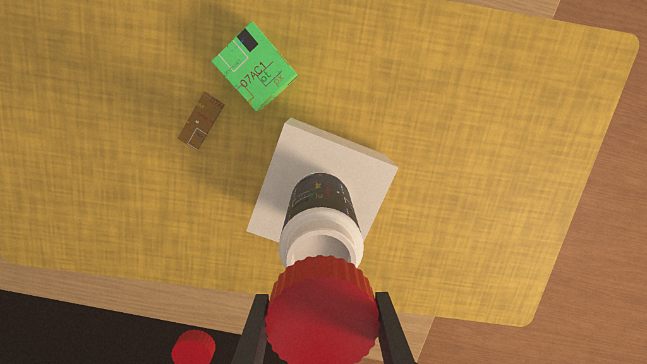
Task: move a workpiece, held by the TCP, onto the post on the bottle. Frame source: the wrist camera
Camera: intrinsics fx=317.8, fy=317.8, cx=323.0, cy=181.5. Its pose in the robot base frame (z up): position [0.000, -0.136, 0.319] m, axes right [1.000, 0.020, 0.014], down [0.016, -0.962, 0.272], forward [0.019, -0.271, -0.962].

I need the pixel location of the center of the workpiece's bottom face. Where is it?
(322,301)

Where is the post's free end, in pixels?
(321,262)

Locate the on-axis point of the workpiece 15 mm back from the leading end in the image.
(322,324)

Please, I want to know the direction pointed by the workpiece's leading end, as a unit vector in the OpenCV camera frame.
[-0.01, -0.27, 0.96]

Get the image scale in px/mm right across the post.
1.8

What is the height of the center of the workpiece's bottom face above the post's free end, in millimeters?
34.4 mm

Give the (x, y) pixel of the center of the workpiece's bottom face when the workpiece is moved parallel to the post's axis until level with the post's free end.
(321,261)

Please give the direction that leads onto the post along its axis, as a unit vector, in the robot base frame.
[0.00, 0.00, -1.00]

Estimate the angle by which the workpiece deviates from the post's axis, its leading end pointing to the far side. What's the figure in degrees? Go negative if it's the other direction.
0

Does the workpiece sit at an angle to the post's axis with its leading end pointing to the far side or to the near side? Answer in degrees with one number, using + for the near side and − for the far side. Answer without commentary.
0

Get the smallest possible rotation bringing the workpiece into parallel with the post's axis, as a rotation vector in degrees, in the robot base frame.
[0, 0, 0]
